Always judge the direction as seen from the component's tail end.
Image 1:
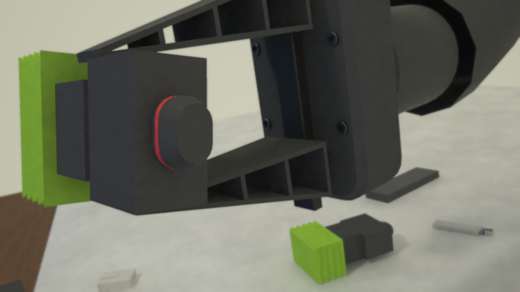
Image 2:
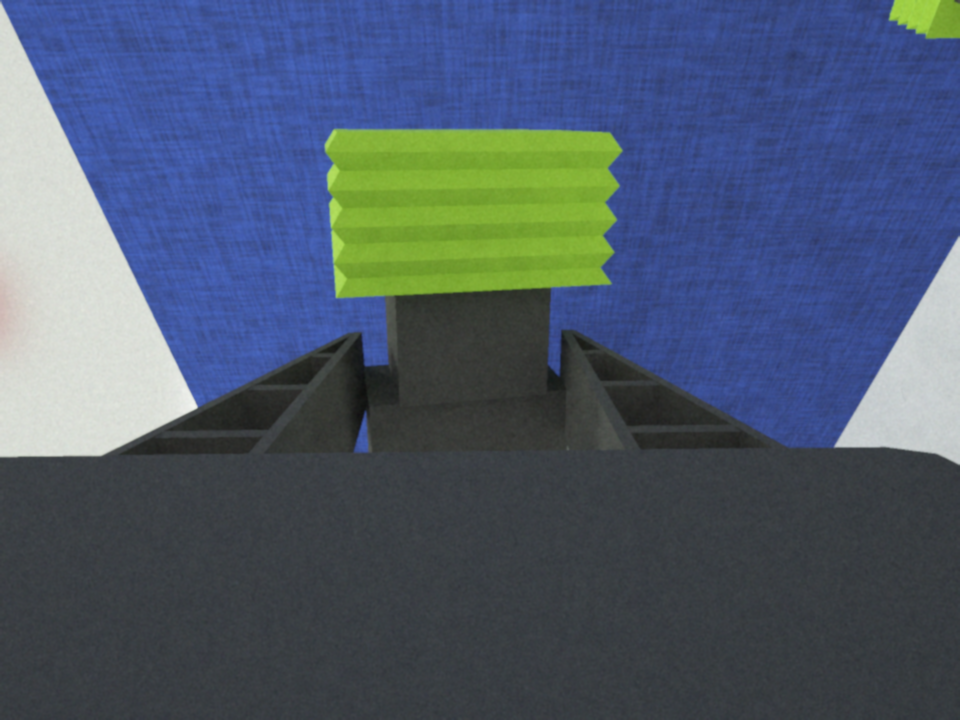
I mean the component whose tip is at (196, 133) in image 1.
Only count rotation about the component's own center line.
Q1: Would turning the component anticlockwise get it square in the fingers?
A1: No
